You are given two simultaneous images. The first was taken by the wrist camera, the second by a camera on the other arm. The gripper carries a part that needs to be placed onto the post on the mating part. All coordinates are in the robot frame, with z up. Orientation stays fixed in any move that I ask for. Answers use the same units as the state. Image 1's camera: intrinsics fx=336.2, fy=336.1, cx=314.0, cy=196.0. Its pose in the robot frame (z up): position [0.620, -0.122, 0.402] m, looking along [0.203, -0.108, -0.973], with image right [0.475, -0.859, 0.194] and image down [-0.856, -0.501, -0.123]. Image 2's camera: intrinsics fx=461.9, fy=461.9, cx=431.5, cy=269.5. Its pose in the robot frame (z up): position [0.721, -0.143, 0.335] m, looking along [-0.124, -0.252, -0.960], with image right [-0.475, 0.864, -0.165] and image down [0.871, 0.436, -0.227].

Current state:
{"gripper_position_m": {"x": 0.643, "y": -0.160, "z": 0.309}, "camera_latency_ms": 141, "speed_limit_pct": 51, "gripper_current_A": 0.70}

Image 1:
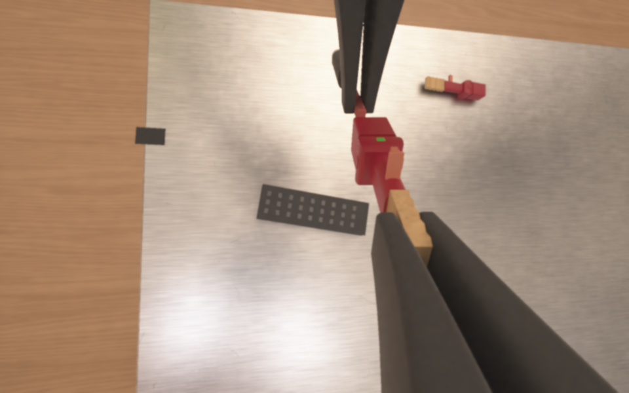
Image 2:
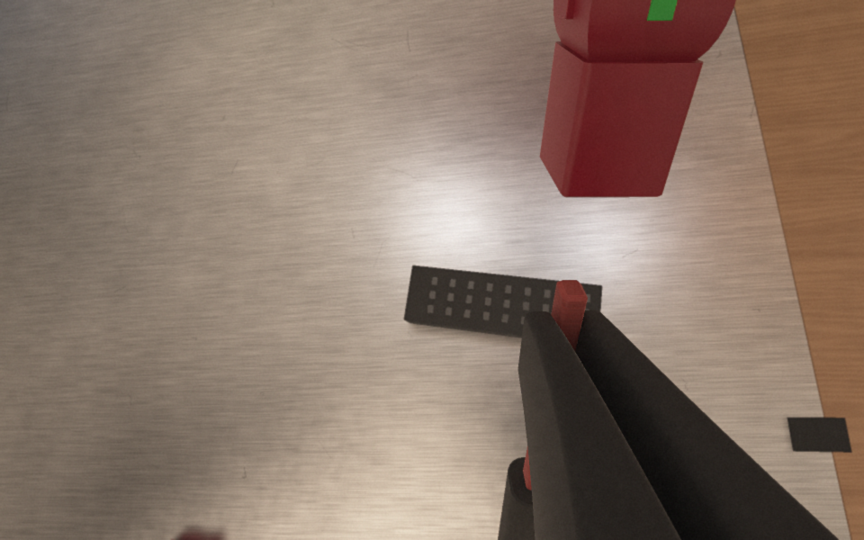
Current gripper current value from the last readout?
0.70 A
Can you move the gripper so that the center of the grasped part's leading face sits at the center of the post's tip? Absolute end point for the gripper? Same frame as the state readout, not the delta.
{"x": 0.657, "y": -0.155, "z": 0.293}
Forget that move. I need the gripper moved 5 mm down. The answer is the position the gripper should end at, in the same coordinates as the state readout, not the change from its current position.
{"x": 0.643, "y": -0.160, "z": 0.304}
